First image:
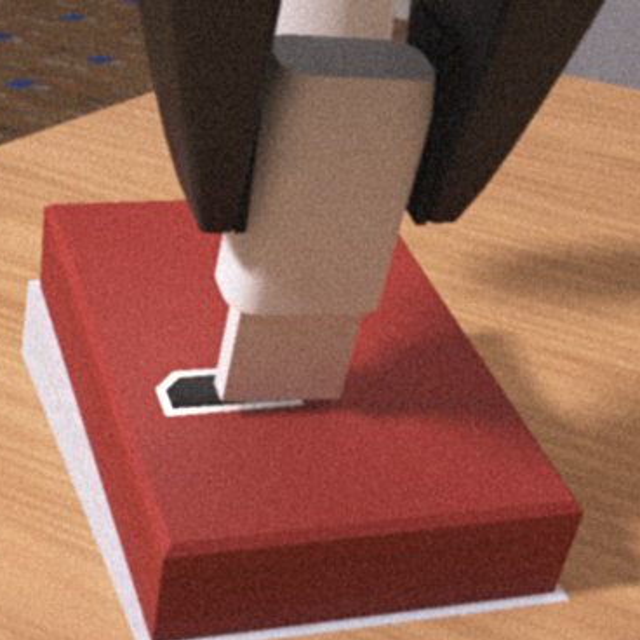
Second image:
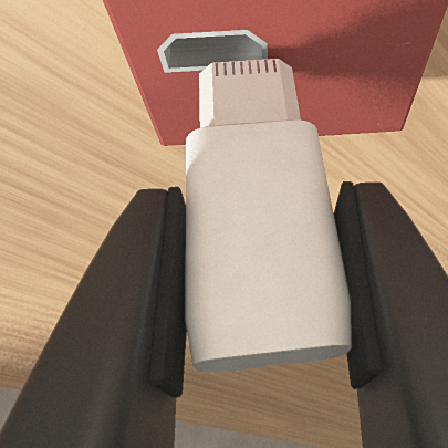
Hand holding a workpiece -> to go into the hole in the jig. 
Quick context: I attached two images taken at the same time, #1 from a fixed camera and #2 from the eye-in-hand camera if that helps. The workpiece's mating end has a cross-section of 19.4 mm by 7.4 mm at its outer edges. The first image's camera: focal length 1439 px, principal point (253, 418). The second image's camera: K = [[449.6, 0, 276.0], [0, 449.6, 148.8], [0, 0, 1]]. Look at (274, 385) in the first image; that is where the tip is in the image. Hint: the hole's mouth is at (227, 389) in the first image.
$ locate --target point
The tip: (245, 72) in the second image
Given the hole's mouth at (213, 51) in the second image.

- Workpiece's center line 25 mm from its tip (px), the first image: (306, 251)
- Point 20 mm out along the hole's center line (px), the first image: (243, 283)
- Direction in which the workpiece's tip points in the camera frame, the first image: [-0.18, 0.77, 0.61]
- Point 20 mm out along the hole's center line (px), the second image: (211, 128)
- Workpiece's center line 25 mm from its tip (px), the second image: (255, 174)
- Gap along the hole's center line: 2.9 mm
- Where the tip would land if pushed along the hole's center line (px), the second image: (245, 62)
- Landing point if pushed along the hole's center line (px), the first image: (272, 400)
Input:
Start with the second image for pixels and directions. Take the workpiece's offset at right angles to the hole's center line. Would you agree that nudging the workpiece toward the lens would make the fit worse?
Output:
No
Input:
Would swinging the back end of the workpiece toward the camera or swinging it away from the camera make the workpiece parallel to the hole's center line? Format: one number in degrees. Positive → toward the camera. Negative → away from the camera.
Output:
0
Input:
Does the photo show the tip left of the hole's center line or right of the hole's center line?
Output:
Right
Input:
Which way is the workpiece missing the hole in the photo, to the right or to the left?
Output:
It's missing it to the right.
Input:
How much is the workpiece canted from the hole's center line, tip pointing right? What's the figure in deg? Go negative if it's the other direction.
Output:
-2
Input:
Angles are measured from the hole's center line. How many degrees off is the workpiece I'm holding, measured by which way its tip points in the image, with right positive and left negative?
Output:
-2°
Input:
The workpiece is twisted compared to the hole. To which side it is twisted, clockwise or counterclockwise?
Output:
Clockwise
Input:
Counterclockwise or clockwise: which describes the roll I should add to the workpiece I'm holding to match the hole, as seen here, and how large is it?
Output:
Counterclockwise, 2°.
